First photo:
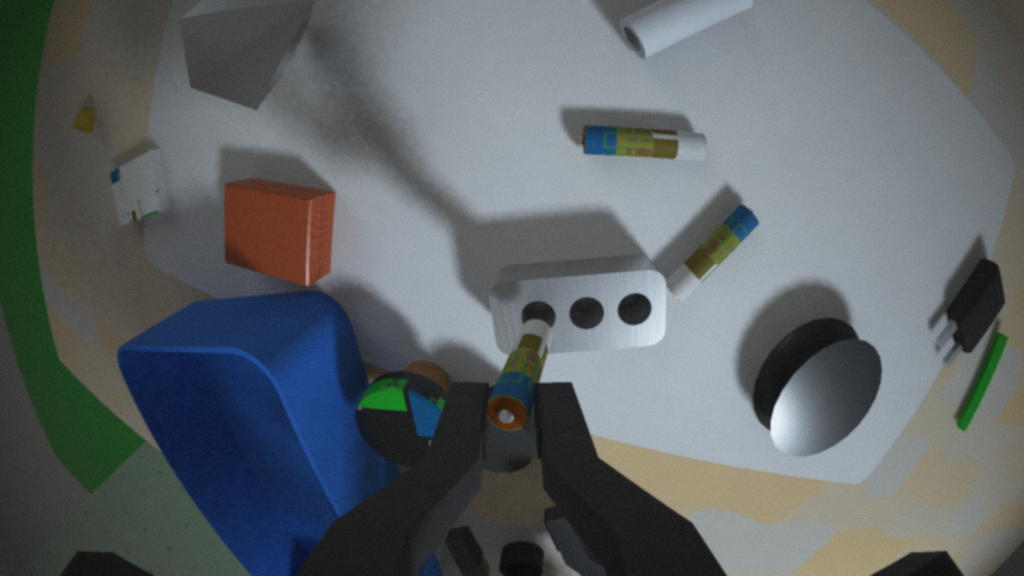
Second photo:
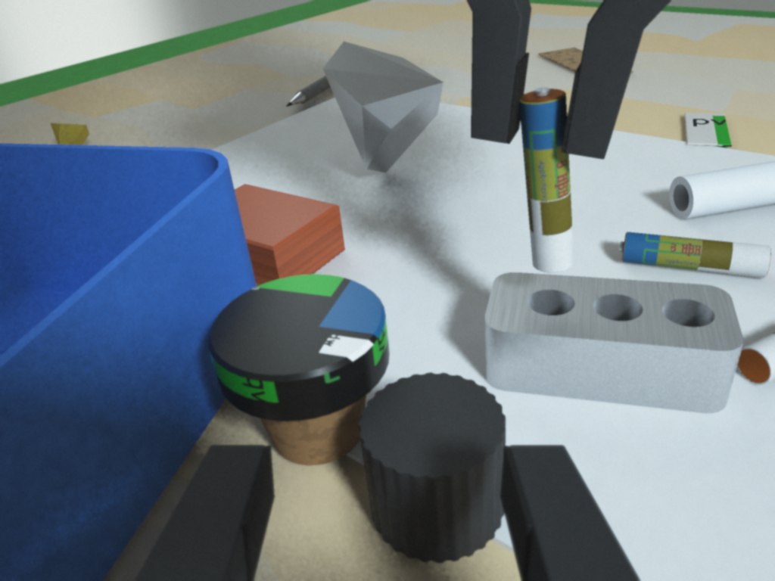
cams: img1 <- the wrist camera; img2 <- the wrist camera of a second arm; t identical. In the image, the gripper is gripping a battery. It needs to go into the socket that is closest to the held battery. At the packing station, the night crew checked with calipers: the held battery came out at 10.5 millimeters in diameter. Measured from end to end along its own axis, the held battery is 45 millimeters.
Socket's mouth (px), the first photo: (538, 317)
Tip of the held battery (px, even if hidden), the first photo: (536, 333)
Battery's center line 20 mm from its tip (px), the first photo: (525, 363)
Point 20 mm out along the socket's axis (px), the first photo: (535, 343)
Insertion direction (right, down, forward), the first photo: [0.10, -0.34, 0.93]
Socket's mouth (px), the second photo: (550, 302)
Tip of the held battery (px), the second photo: (553, 263)
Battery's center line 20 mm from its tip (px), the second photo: (548, 192)
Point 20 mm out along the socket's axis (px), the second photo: (554, 237)
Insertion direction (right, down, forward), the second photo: [0.08, 0.83, 0.55]
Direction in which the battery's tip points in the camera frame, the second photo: [0.18, 0.85, 0.50]
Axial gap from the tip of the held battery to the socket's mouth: 12.4 mm
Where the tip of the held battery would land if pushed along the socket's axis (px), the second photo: (550, 302)
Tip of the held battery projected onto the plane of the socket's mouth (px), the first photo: (538, 317)

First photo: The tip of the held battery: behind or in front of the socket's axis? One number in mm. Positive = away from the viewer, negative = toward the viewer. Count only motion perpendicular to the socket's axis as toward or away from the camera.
0.3

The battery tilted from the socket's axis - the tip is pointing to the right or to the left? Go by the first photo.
Right

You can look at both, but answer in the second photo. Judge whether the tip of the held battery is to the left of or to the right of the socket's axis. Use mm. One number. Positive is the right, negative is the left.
0.0

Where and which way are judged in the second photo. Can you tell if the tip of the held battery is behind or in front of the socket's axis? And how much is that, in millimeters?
0.2 mm in front
